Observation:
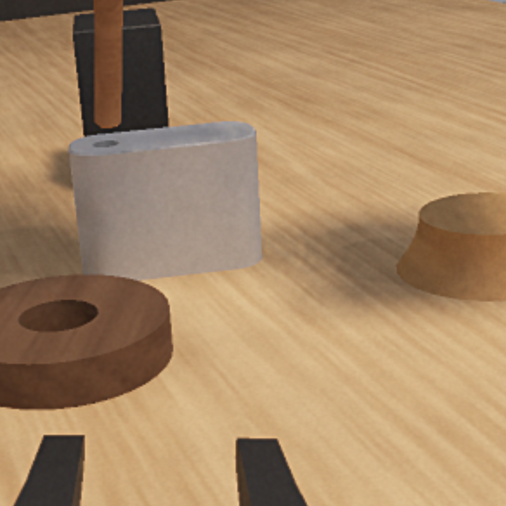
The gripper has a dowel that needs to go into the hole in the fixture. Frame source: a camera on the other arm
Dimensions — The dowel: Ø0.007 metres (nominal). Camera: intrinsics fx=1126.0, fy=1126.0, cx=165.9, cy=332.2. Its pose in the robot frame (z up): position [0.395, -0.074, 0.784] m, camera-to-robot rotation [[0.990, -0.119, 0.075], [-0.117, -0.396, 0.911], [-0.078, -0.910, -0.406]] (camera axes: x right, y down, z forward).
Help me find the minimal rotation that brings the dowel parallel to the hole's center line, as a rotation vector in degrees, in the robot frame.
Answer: [-16, -5, 0]

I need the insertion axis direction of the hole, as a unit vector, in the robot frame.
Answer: [0.00, 0.00, -1.00]

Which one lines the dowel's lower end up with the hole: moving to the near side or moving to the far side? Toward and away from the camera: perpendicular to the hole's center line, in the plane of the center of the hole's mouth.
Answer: far side

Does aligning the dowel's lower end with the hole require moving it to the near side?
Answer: no

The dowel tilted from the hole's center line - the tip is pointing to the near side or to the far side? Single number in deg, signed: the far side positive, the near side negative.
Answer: +16

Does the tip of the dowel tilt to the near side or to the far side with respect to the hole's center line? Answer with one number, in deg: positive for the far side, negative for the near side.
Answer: +16

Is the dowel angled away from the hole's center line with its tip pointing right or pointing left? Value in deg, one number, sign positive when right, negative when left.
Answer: -5

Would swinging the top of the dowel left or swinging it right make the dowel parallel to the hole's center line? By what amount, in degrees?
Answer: left, 5°

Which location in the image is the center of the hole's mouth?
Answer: (105, 143)

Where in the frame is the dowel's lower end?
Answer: (107, 123)

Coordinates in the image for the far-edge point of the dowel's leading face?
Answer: (107, 117)

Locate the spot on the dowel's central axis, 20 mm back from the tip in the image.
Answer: (108, 51)

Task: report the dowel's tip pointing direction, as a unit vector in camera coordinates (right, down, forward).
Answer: [-0.04, 0.77, 0.64]

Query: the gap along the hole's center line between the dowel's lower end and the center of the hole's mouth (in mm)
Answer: 10.1 mm

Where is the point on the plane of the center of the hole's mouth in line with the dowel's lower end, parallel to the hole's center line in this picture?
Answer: (111, 160)

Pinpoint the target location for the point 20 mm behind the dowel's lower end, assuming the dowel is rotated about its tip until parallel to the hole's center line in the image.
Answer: (100, 44)

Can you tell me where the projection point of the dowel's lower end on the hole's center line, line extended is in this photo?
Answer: (101, 108)
